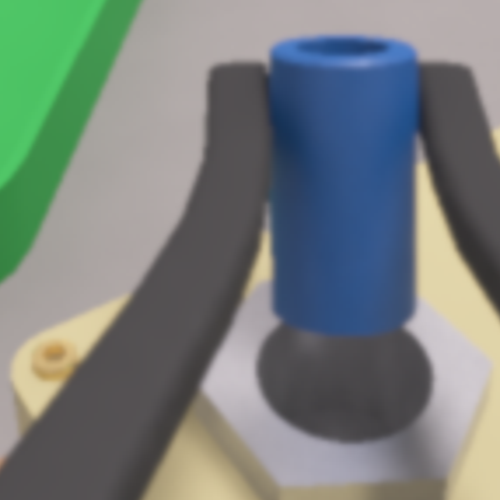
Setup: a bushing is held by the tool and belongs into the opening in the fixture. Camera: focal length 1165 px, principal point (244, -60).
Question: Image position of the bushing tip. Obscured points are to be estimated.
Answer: (343, 305)
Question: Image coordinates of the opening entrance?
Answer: (344, 369)
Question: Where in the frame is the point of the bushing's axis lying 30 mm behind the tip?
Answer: (342, 49)
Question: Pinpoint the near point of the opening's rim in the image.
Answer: (340, 443)
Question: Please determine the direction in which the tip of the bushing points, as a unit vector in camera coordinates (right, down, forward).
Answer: [0.01, 1.00, 0.09]
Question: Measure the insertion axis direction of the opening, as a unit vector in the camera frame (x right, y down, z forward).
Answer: [0.00, 0.90, 0.44]
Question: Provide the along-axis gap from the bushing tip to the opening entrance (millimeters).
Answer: 5.4 mm
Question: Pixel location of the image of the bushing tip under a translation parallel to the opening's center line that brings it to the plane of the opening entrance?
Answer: (341, 339)
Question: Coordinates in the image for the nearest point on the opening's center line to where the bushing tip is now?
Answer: (346, 334)
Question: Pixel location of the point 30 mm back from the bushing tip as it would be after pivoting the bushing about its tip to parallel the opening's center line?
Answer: (354, 87)
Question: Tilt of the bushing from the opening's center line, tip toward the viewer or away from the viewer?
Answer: Toward
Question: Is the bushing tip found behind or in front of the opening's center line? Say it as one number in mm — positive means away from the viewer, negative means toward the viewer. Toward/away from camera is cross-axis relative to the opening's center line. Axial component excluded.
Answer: 4.5
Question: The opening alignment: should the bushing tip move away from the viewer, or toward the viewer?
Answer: Toward
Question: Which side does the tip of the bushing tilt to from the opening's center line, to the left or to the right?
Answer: Right
